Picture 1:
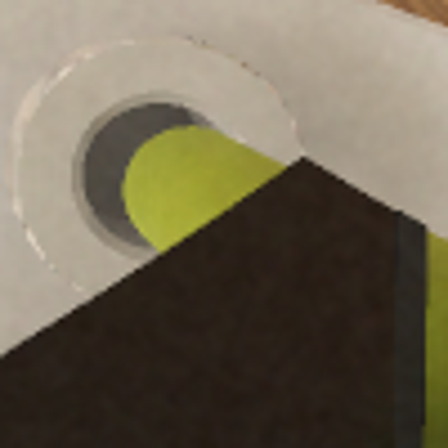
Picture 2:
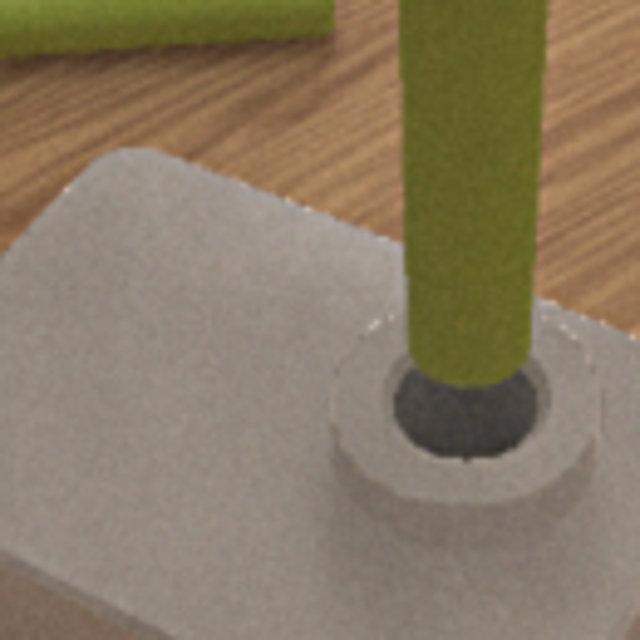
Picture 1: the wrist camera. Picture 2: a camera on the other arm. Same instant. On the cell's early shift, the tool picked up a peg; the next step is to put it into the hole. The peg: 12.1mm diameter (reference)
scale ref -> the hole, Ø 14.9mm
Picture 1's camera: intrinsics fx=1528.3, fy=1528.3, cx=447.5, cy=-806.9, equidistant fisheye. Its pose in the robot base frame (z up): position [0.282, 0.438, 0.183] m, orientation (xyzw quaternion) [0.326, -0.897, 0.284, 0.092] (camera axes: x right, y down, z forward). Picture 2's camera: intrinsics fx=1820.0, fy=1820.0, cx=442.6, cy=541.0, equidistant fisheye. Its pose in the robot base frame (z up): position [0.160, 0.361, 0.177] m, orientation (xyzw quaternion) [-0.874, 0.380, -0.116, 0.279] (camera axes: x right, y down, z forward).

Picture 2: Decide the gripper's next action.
It's lined up and straight, so guide it straight in.
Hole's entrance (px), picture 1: [163, 178]
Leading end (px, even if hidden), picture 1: [189, 188]
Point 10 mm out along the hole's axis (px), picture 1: [184, 195]
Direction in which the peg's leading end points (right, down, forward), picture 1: [-0.35, 0.46, 0.82]
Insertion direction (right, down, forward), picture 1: [-0.35, 0.45, 0.82]
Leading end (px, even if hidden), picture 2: [468, 348]
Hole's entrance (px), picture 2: [466, 396]
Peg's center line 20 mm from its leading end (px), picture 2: [470, 201]
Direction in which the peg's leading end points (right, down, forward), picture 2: [0.00, 0.58, 0.82]
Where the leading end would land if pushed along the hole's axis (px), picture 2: [468, 402]
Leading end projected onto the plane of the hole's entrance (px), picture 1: [171, 175]
